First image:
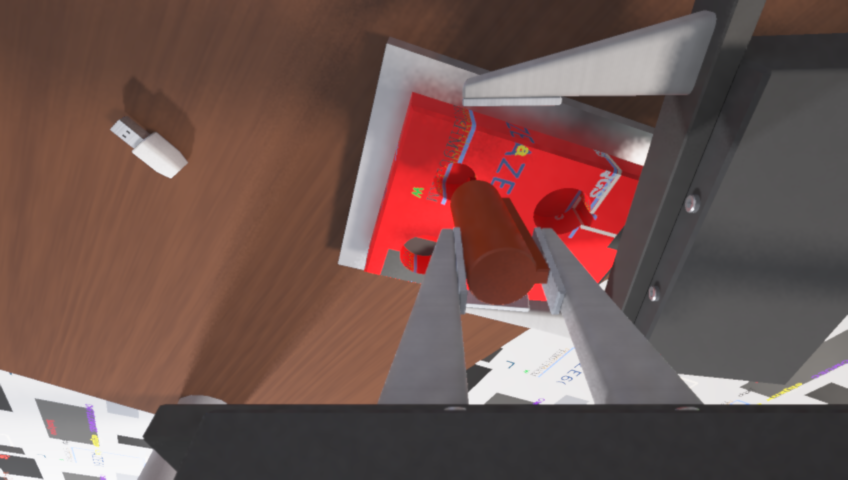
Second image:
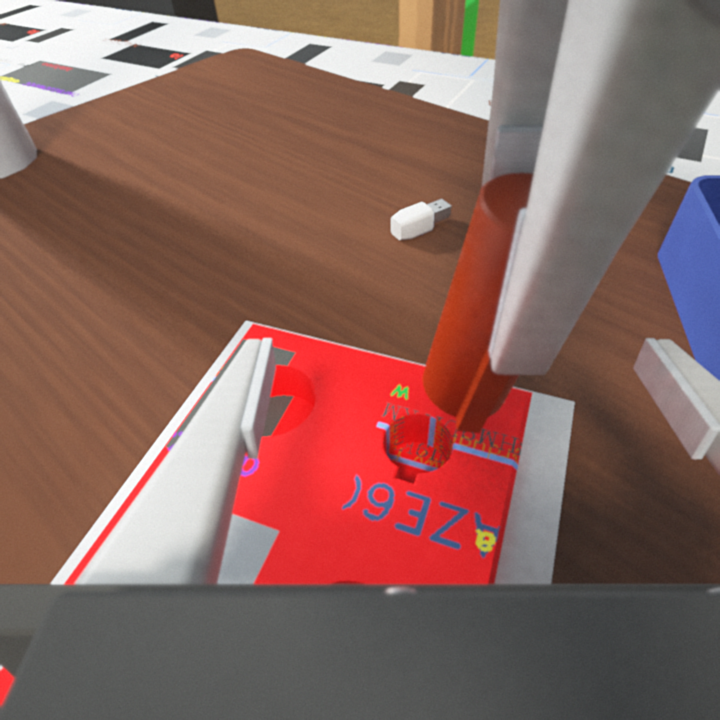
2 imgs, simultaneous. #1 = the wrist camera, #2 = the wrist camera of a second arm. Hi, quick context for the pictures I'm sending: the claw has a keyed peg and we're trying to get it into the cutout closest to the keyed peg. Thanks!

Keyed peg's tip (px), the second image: (463, 385)

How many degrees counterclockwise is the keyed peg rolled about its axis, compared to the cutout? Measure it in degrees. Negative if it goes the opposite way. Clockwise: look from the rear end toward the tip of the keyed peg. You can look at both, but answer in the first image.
17

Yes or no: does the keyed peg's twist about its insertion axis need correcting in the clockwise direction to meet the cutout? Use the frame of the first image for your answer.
Yes
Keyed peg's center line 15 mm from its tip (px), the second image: (482, 341)
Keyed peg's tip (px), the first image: (475, 203)

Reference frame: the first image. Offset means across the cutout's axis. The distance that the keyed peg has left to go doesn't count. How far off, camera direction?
8 mm too close to the camera.

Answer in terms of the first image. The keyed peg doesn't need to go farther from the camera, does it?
Yes, it does.
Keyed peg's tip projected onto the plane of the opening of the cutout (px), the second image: (451, 457)
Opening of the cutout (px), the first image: (455, 182)

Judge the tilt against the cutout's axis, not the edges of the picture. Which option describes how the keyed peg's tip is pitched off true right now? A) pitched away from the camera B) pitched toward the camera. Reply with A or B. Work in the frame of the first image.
A

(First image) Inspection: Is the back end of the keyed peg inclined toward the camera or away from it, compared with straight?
The back end is inclined 7° toward the camera.
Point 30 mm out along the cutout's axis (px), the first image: (460, 221)
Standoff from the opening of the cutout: 30 mm
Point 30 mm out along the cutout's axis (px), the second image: (423, 369)
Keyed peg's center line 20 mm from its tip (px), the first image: (484, 229)

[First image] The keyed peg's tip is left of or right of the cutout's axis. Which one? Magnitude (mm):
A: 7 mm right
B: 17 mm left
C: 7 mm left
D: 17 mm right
A

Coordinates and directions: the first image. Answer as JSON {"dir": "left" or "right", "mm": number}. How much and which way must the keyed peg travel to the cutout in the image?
{"dir": "left", "mm": 7}
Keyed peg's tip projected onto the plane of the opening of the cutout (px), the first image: (467, 165)
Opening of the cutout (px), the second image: (418, 441)

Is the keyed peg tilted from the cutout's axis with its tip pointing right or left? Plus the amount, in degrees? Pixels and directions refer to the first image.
4 degrees left

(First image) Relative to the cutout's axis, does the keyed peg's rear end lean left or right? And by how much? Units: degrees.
4 degrees right
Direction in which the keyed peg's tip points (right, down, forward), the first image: [-0.04, -0.51, 0.86]
